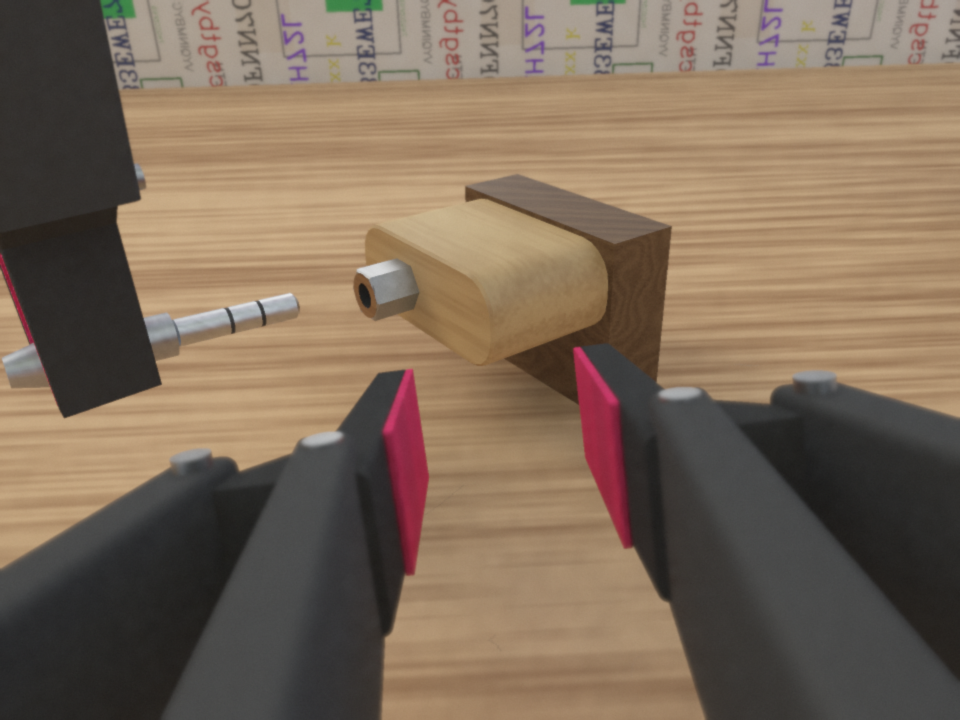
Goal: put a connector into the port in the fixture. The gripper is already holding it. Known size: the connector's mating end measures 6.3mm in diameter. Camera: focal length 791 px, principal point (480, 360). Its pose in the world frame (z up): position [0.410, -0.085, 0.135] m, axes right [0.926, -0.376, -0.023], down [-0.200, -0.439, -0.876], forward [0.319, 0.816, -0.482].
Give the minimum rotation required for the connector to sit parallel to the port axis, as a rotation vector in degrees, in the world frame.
[1, -2, 1]

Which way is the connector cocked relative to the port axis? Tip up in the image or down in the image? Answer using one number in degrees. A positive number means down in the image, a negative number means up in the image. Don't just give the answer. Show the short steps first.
Tip at (296, 305)
50 mm back along its center line: (76, 356)
If it were straight, that would be at (80, 366)
The difference has a component of 10.6 px up in the image
At about 4.72 px/mm, that's 10.6 / 4.72 = 2.2 mm
Its rear end leans asin(2.2 / 50) = 3° that way, so its tip points down in the image
Answer: +3

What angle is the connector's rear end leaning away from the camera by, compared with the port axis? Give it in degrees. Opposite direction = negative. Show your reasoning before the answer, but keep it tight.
If it were straight, the connector would be seen about 71° from end-on
It's seen about 71° from end-on
Its rear end leans 71 - 71 = 0°
Answer: 0

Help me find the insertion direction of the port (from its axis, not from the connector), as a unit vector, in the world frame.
[0.97, 0.24, 0.00]

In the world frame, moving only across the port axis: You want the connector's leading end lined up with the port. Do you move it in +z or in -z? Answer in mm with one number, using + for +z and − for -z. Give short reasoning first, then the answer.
Move down in the image ≈ 2.5 mm, along [0.10, -0.42, -0.90]
Move away from the camera ≈ -0.4 mm, along [-0.22, 0.87, -0.43]
z: 2.5 × -0.9 + -0.4 × -0.43 = -2.1 mm
Answer: -2.1

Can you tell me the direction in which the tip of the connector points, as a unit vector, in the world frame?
[0.97, 0.22, -0.04]
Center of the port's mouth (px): (364, 295)
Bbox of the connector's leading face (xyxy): [292, 296, 300, 313]
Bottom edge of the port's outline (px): (368, 308)
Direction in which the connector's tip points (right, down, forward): [0.82, -0.26, 0.51]
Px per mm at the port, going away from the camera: 1.6
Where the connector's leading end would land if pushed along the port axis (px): (361, 286)
